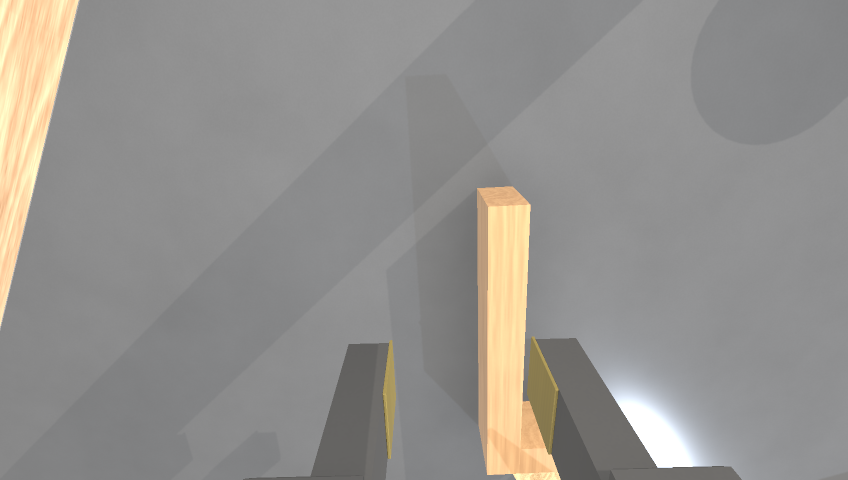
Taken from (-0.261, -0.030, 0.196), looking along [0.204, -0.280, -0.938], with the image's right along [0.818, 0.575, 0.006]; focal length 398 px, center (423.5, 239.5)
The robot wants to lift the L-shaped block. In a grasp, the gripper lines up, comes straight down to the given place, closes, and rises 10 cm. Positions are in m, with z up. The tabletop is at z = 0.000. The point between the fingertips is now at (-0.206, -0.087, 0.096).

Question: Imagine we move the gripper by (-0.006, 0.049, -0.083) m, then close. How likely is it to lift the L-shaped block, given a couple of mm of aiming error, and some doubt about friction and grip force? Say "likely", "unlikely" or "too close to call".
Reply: too close to call

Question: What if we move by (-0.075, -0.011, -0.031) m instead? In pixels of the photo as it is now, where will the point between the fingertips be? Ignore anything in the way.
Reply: (260, 228)

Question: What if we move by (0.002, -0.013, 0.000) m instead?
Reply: (441, 399)
